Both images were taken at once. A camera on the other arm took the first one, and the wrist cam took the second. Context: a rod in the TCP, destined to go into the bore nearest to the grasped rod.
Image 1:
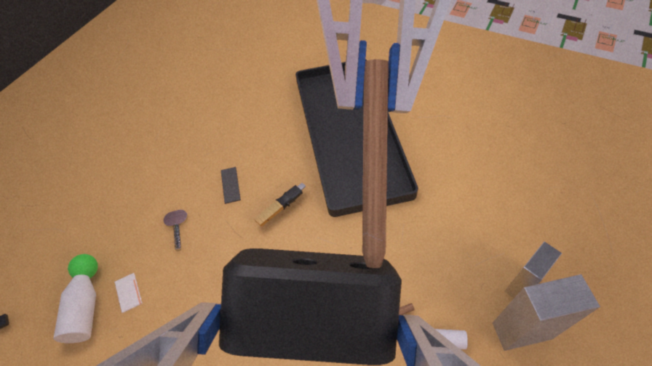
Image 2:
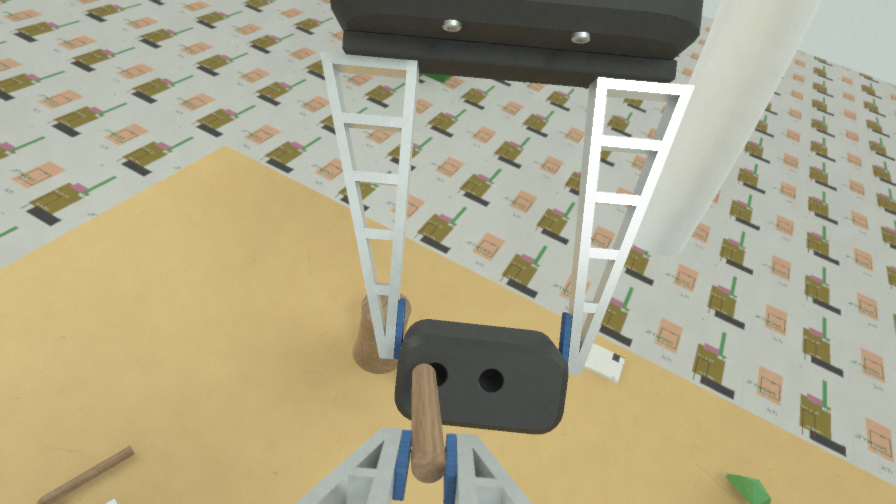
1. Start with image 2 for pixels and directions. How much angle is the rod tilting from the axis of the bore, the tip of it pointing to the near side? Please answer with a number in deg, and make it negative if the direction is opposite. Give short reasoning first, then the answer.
If it were straight, the rod would be seen about 17° from end-on
It's seen about 18° from end-on
Its tail end leans 18 - 17 = 1° to the far side, so its tip points to the near side
So: 1
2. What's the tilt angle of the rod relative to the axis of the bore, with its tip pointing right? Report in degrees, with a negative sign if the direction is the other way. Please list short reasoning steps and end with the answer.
Tip at [423, 370]
50 mm back along its center line: [428, 451]
If it were straight, that would be at [412, 446]
The difference has a component of 16.5 px right
At about 5.18 px/mm, that's 16.5 / 5.18 = 3.2 mm
Its tail end leans asin(3.2 / 50) = 4° that way, so its tip points left
So: -4
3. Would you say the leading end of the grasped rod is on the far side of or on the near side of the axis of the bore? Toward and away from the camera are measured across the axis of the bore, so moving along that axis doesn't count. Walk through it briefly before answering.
Image 2: tip at [423, 370], bore at [434, 375]
Image 1: tip at [373, 266], bore at [361, 265]
Let g be the gap along the axis, d the offset away from image 2's camera, and s the offset to the right in image 2
s ≈ -3.3 mm
In image 2 it looks -1.0 mm out along the axis: 0.29 g + 0.96 d + 0.03 s = -1.0
In image 1 it looks 0.1 mm out along the axis: 0.97 g + 0.24 d - 0.02 s = 0.1
Solving: g = 0.3 mm, d = -1.0 mm
So: Near side
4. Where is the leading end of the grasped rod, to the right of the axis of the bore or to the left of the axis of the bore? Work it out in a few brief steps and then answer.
Tip at [423, 370], bore at [434, 375]
Gap along the axis ≈ 0.3 mm
Pushed straight in, it lands at [423, 370]
Its miss has a component of 11.8 px left
Scale that way ≈ 3.58 px/mm
Offset = 11.8 / 3.58 = 3.3 mm
So: Left
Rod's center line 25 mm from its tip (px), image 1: [374, 176]
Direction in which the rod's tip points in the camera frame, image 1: [-0.01, 1.00, 0.04]
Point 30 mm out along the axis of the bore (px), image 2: [431, 414]
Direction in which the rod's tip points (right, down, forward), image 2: [-0.07, -0.11, 0.99]
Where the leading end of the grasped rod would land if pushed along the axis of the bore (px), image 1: [373, 267]
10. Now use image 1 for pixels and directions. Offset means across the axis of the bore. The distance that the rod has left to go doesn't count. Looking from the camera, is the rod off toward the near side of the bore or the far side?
Near side
